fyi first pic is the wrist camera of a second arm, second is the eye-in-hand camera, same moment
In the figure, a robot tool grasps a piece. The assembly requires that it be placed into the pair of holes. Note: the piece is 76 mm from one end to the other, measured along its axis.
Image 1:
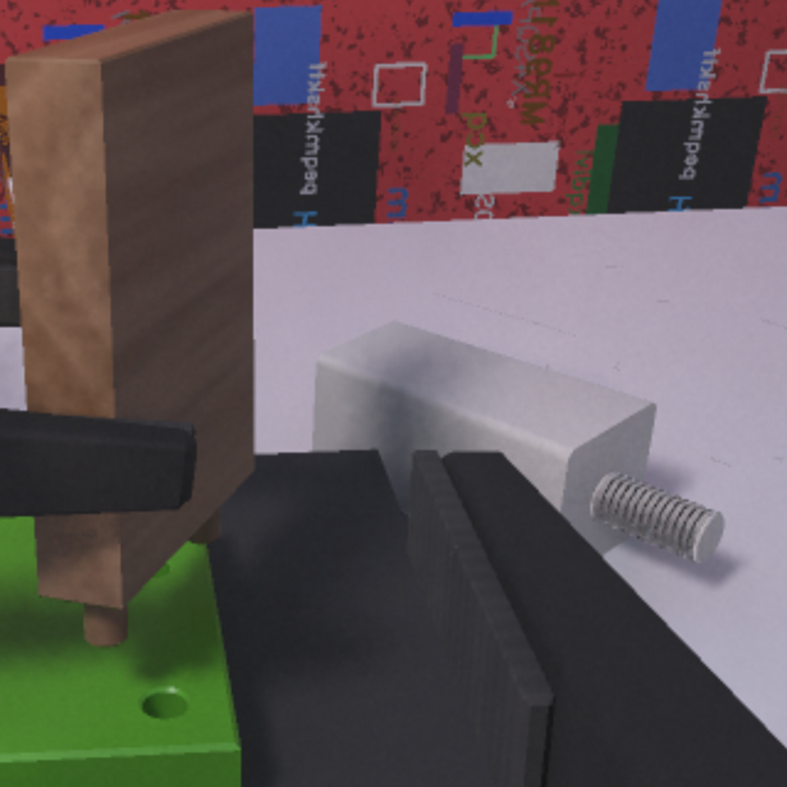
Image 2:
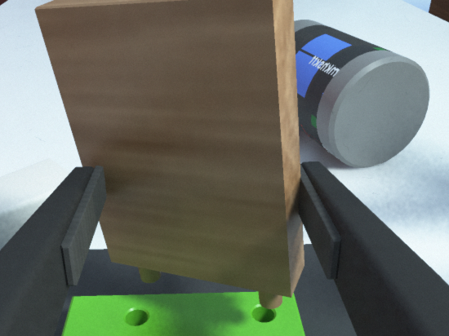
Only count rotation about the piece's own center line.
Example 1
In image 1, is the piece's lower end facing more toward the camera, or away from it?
away

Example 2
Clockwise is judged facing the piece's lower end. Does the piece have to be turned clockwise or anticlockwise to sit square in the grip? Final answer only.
clockwise

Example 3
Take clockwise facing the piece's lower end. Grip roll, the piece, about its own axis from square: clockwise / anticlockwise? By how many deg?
anticlockwise, 26°
